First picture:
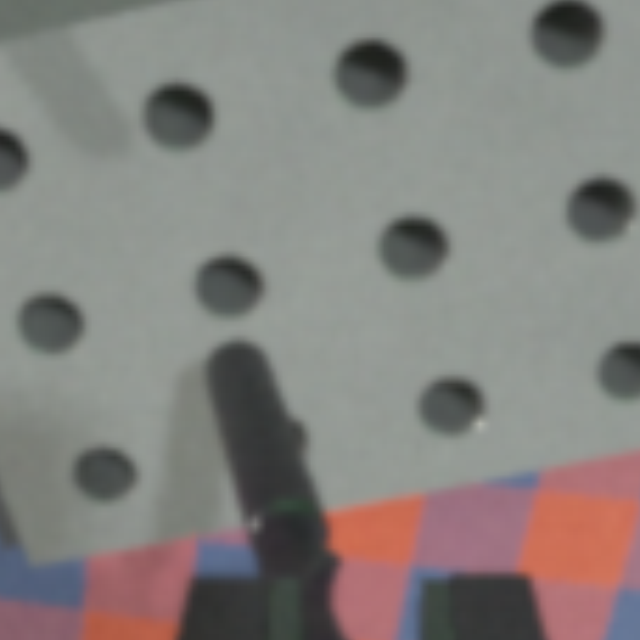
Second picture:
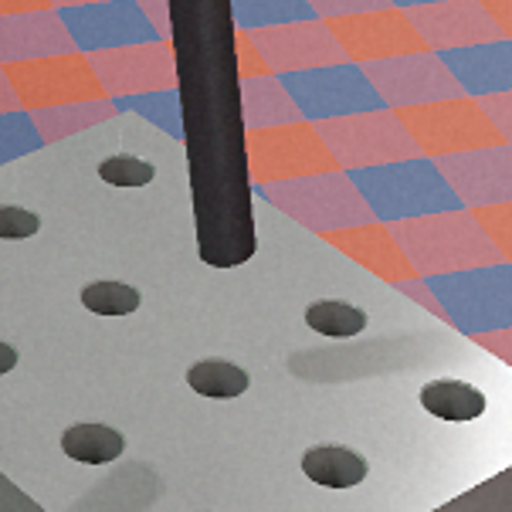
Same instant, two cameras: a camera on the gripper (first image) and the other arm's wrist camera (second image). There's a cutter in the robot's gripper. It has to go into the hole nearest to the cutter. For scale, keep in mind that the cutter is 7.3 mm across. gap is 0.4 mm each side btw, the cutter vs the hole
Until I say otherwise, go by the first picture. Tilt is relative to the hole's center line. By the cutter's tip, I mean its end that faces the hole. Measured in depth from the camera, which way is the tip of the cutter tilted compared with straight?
Away from the camera
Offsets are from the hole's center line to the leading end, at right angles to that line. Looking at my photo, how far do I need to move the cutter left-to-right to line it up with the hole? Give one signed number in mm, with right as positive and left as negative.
-2 mm
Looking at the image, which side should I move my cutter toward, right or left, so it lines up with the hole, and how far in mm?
Left, 2 mm
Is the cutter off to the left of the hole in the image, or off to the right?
It's off to the right.
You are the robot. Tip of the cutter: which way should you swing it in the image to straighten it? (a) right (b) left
a
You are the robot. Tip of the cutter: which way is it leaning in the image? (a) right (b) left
b
